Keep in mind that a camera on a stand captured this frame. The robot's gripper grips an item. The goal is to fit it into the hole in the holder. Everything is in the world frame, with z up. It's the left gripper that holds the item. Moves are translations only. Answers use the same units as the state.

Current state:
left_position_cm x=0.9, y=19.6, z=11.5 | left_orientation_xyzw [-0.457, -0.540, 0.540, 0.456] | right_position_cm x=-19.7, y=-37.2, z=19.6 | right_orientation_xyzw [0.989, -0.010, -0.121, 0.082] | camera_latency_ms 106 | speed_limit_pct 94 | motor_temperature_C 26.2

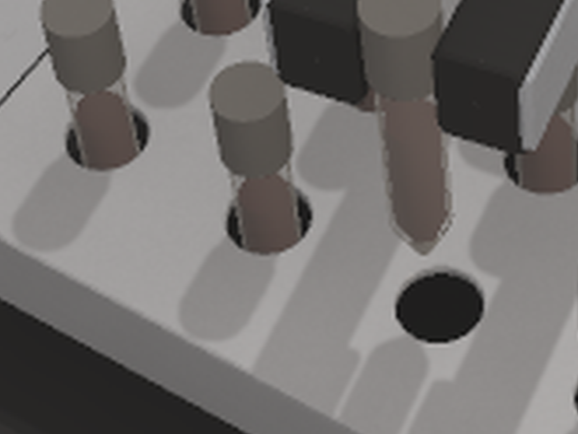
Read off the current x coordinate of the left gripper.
0.9
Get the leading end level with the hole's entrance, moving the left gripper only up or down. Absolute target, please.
x=0.9, y=19.6, z=10.3
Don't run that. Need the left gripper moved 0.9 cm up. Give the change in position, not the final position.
x=0.0, y=0.0, z=0.9
